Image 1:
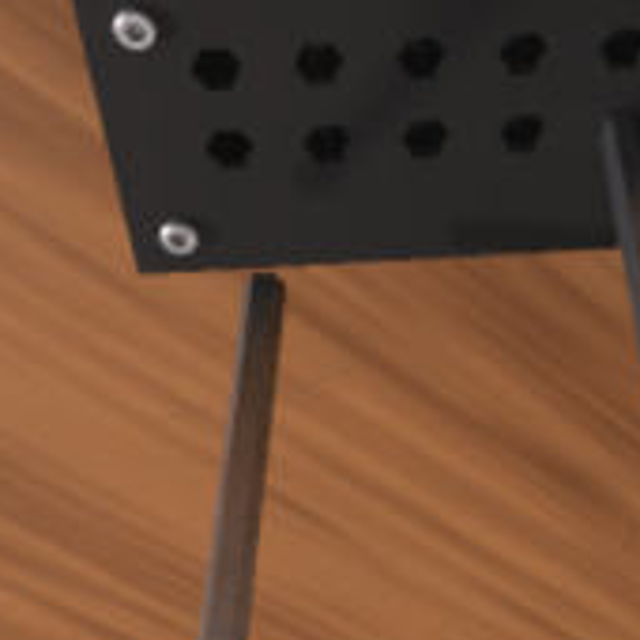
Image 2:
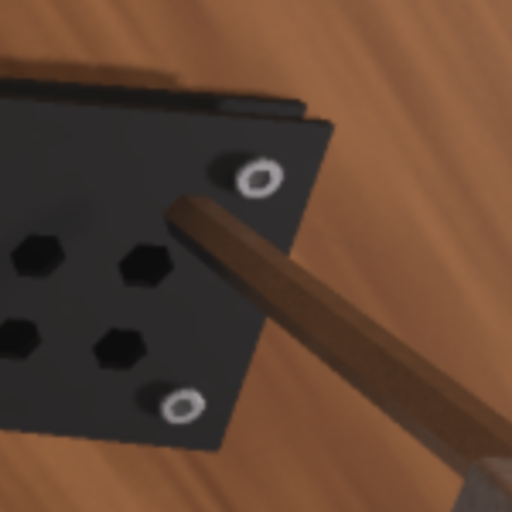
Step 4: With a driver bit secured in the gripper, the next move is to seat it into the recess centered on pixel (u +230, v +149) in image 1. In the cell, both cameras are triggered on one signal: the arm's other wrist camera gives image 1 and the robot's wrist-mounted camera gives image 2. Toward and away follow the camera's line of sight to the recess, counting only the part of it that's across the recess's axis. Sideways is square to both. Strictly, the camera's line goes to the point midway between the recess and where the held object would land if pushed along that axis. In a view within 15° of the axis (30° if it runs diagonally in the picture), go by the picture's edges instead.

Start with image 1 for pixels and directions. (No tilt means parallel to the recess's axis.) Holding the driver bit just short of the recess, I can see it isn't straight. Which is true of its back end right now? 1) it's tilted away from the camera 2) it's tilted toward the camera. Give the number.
1
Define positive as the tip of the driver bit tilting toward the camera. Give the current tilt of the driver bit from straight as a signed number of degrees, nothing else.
2.7
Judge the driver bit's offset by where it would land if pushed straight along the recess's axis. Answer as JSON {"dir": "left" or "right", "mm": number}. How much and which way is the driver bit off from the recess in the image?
{"dir": "right", "mm": 4}
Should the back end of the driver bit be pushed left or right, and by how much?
Right, 3.9°
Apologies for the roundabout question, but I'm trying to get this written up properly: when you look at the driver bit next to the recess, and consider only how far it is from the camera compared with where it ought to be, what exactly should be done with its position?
Move it closer to the camera
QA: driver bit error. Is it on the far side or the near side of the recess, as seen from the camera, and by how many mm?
Far side, 9 mm
